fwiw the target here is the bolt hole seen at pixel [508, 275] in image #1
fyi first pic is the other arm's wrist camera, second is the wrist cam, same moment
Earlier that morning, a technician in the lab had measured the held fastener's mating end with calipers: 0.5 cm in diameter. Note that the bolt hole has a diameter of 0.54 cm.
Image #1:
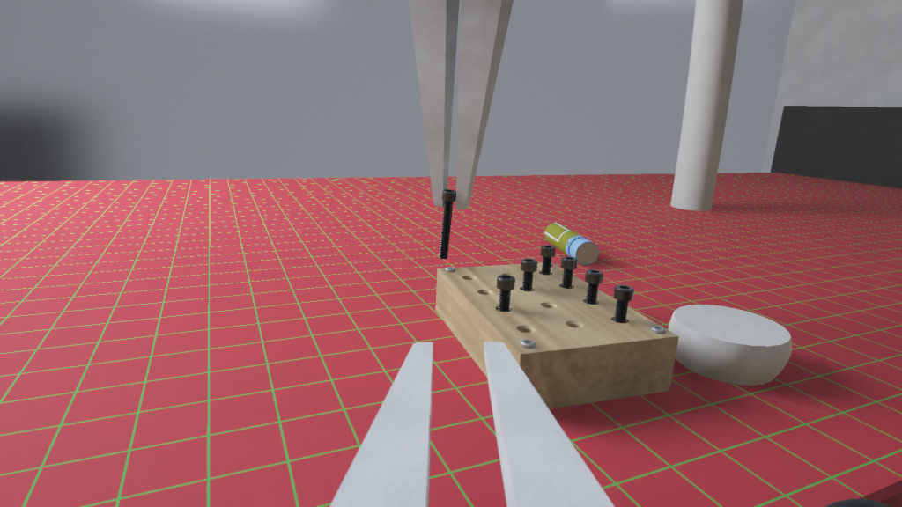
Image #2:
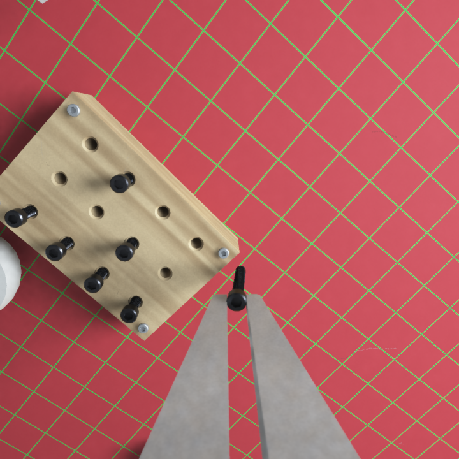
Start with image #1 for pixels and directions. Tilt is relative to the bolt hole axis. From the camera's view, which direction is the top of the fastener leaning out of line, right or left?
Right
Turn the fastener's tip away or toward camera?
toward
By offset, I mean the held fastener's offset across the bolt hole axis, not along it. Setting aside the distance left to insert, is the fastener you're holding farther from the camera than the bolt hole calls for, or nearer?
Farther
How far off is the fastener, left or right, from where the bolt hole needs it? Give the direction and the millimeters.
35.2 mm left
